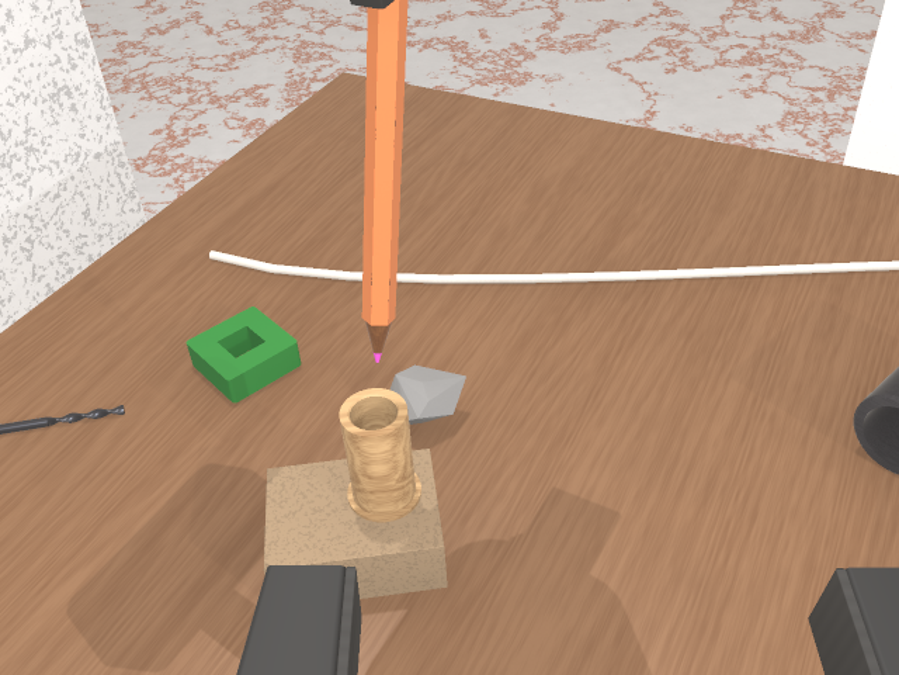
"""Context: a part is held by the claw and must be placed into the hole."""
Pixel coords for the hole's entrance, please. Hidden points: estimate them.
[373, 411]
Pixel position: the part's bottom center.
[377, 361]
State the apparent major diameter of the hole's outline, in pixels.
48 px
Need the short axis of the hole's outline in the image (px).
33 px
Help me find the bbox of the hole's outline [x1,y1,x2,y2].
[349, 395, 397, 429]
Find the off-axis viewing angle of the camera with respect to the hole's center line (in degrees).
46°
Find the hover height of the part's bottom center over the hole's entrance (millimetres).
17.7 mm
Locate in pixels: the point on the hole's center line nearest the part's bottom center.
[368, 373]
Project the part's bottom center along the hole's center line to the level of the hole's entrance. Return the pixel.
[382, 399]
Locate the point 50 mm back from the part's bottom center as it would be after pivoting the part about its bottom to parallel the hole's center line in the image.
[361, 237]
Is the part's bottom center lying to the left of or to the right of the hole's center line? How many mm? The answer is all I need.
Right, 3.6 mm
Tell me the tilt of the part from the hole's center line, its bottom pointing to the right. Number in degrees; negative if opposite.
-8
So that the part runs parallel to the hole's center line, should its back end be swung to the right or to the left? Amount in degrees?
Left, 8°
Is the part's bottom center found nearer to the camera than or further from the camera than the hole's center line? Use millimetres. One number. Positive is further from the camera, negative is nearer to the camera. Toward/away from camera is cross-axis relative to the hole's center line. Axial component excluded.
5.4
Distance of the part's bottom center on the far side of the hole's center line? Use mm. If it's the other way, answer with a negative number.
5.4
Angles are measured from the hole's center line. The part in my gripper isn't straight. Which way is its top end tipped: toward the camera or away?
Away from the camera.
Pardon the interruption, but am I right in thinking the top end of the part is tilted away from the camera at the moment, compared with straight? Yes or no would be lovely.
Yes
